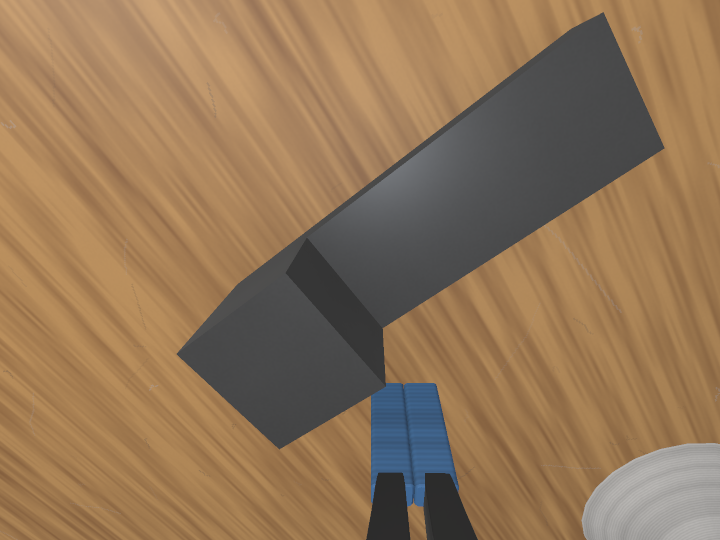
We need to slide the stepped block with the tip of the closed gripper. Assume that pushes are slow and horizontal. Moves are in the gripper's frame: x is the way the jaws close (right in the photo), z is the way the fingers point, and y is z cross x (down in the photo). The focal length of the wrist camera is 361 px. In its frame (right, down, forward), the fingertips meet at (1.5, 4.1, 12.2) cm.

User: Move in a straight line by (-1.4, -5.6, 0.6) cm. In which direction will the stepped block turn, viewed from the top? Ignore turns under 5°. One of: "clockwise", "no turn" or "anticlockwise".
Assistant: clockwise

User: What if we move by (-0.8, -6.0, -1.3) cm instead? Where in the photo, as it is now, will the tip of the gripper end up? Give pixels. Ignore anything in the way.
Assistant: (379, 241)
